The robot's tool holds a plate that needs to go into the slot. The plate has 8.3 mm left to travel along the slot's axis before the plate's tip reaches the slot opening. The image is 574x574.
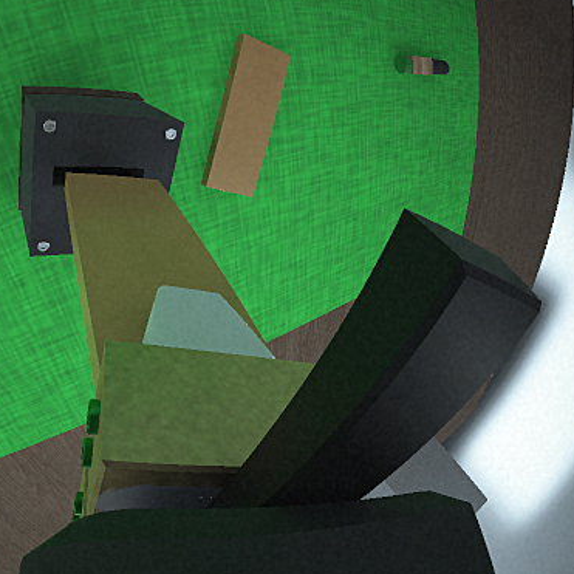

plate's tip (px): (112, 183)
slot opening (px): (99, 176)
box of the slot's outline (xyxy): [52, 166, 144, 186]
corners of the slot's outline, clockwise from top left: (54, 166), (144, 168), (141, 186), (52, 185)
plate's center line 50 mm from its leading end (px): (139, 246)
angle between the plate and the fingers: 10 degrees
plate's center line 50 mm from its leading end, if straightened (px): (159, 247)
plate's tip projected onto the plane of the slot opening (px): (106, 176)

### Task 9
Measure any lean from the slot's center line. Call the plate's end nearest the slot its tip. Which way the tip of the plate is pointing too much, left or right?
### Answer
It points too much to the right.

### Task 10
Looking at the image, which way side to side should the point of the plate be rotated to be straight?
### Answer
Left

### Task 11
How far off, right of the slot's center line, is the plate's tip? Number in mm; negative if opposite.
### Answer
2.9

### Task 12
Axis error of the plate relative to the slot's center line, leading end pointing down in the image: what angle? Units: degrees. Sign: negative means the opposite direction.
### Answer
1
